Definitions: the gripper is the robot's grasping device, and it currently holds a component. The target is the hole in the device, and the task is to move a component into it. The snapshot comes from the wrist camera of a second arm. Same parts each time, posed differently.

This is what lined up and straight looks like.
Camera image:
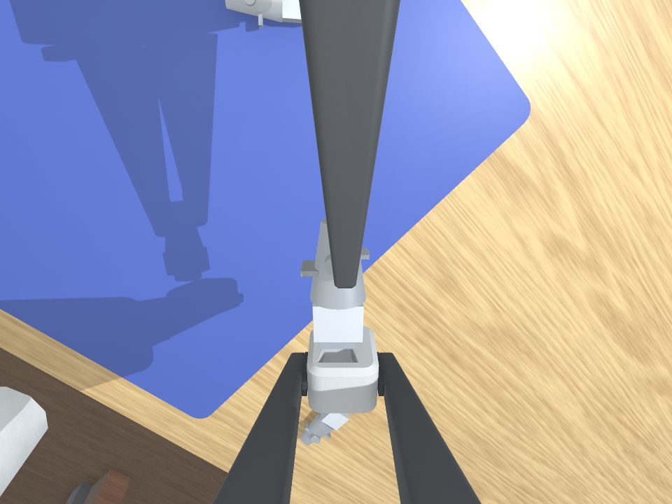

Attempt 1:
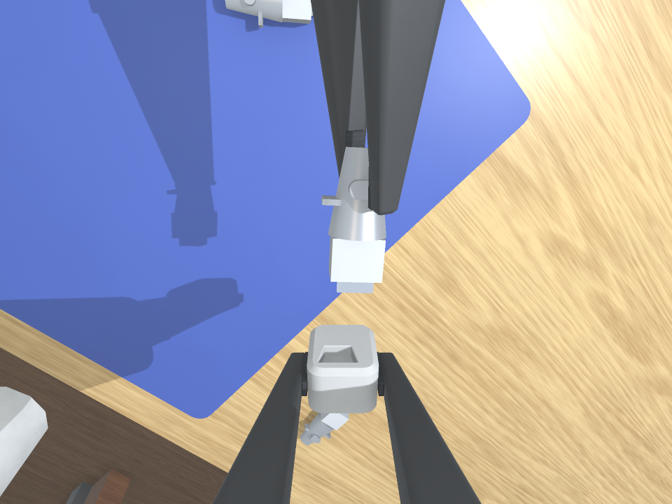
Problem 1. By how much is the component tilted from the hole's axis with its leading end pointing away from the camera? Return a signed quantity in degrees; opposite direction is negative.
-8
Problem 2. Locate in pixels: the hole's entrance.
[337, 353]

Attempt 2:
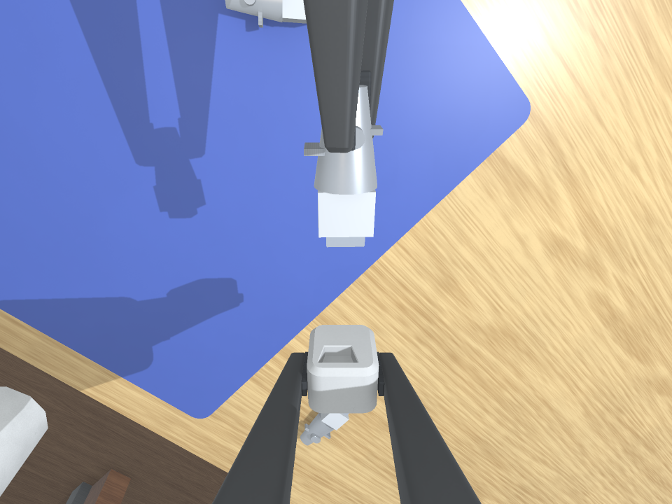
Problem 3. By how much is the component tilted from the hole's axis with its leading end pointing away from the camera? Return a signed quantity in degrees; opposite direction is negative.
+4
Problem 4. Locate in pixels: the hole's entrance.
[337, 353]
